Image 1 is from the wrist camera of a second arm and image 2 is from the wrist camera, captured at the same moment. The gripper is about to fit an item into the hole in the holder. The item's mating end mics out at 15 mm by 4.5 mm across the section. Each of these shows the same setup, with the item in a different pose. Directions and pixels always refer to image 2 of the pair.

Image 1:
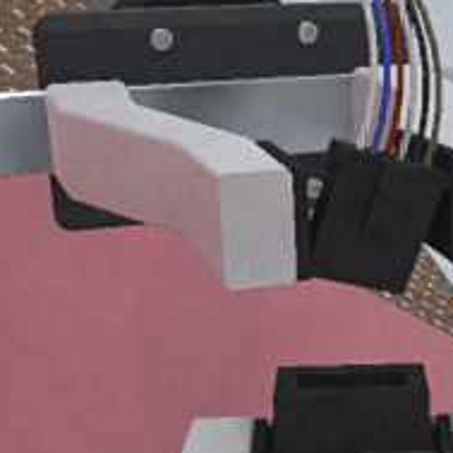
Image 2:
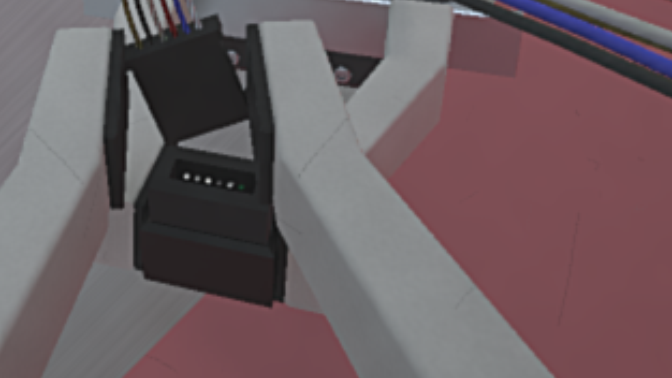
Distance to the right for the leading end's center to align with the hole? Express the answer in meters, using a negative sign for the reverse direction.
0.0007

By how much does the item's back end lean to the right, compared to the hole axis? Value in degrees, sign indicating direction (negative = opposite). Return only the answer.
-19

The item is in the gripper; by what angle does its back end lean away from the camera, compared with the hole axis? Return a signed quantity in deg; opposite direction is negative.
7

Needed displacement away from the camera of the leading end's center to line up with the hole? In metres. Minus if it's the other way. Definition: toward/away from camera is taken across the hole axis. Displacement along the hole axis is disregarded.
0.0020

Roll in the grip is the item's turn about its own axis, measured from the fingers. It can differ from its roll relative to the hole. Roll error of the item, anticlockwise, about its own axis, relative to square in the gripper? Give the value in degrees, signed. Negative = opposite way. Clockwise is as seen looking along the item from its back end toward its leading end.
1

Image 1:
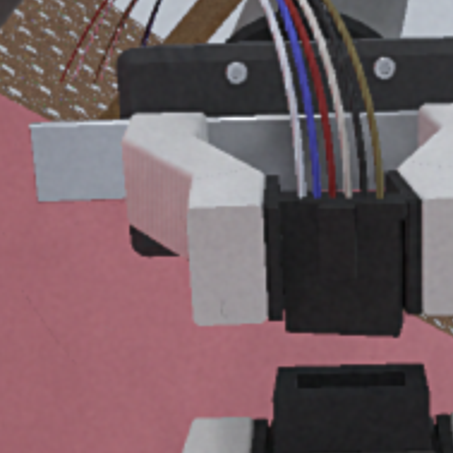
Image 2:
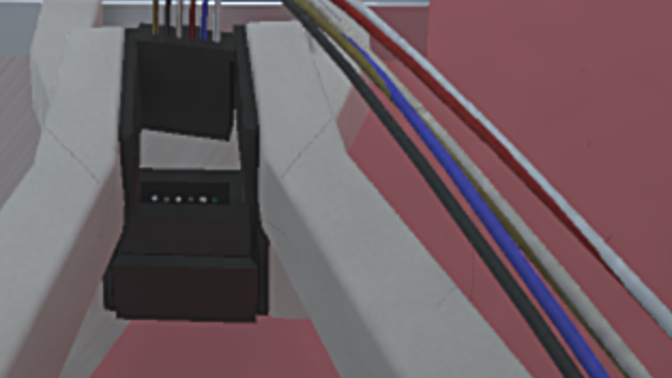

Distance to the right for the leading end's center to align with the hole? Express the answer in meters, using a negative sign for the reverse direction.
-0.0009

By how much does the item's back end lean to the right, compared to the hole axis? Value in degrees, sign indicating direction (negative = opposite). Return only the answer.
0

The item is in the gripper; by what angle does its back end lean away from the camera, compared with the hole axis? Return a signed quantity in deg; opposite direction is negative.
3

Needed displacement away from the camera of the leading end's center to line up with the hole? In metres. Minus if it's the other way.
-0.0049

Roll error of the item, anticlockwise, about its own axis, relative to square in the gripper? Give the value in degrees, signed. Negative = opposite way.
-14

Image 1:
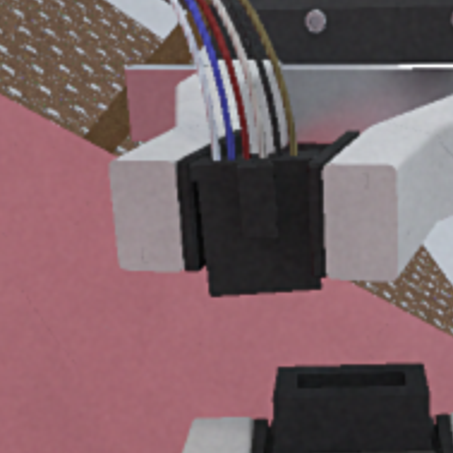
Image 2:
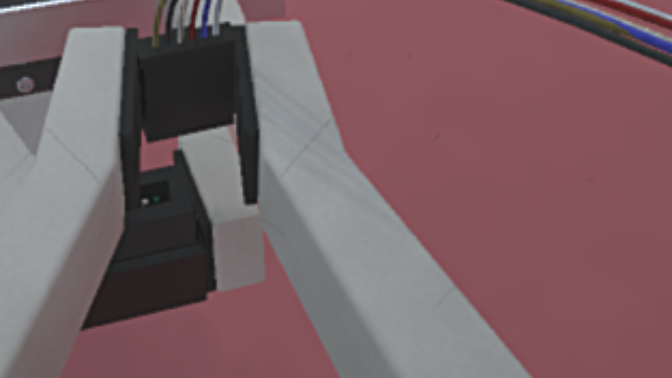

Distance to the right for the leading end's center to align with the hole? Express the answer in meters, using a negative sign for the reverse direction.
-0.0109

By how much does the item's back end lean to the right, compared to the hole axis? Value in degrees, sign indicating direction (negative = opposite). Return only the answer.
1

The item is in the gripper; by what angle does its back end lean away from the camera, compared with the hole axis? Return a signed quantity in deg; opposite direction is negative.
3

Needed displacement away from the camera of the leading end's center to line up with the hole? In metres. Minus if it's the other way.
-0.0023

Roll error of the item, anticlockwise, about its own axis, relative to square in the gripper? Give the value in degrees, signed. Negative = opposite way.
16

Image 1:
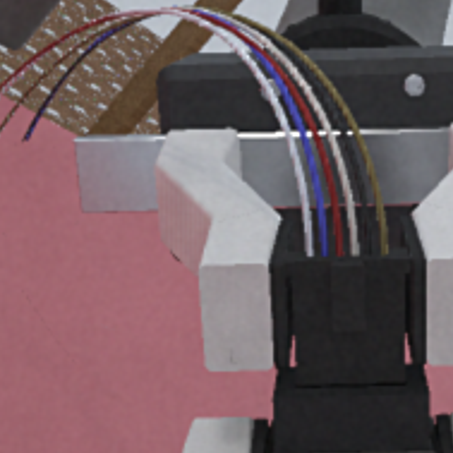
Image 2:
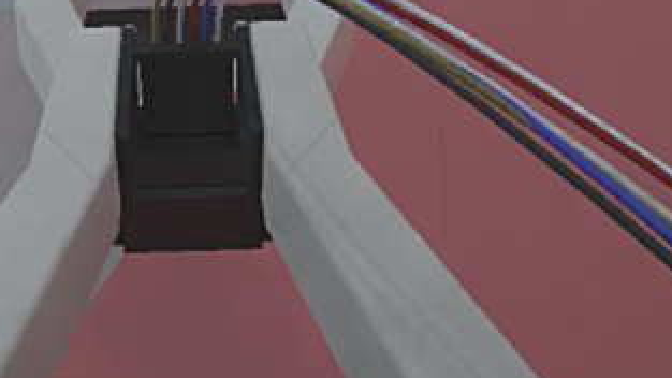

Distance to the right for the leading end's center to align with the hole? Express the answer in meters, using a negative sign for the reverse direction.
0.0000

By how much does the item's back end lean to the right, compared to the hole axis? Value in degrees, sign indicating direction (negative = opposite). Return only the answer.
0

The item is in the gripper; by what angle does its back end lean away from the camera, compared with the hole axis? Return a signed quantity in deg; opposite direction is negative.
0

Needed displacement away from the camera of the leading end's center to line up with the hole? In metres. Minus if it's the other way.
0.0000

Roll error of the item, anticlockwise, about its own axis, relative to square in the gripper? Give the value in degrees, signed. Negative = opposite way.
0
